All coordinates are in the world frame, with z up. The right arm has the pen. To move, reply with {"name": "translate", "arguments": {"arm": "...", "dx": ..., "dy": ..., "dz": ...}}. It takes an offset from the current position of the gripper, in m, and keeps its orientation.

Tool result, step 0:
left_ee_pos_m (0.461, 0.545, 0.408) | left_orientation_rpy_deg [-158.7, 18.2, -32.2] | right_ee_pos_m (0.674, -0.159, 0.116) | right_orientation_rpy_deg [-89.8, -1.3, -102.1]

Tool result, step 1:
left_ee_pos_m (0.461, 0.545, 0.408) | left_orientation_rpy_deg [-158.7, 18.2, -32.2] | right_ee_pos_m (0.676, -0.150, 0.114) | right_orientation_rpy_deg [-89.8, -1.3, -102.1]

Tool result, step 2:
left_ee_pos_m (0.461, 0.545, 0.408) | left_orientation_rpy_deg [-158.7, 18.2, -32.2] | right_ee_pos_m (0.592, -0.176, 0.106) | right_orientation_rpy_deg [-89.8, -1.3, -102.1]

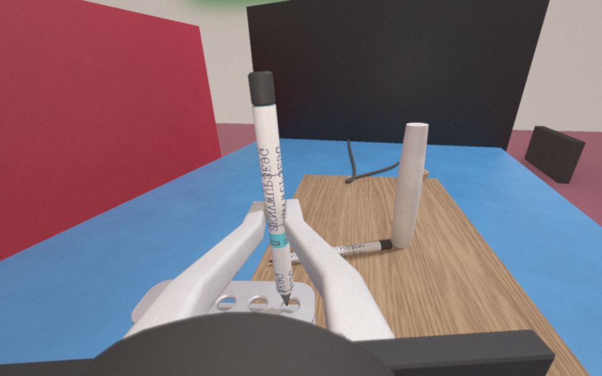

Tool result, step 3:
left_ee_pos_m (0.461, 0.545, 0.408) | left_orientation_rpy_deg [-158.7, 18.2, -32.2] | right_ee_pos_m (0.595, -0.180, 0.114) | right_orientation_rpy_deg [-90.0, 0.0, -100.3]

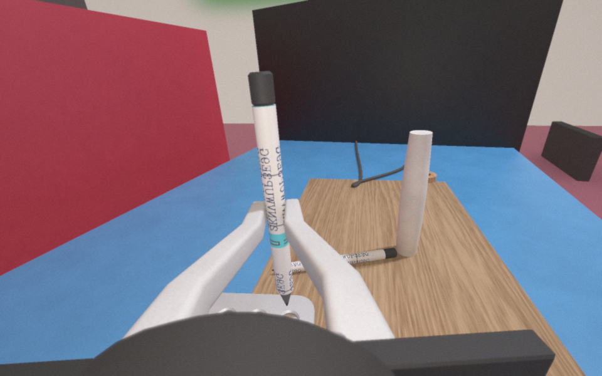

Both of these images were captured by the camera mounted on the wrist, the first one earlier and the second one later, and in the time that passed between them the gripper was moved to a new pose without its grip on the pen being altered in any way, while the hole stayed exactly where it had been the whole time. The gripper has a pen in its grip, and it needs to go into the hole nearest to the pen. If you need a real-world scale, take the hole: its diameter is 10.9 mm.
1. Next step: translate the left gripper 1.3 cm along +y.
{"name": "translate", "arguments": {"arm": "left", "dx": 0.000, "dy": 0.013, "dz": 0.000}}
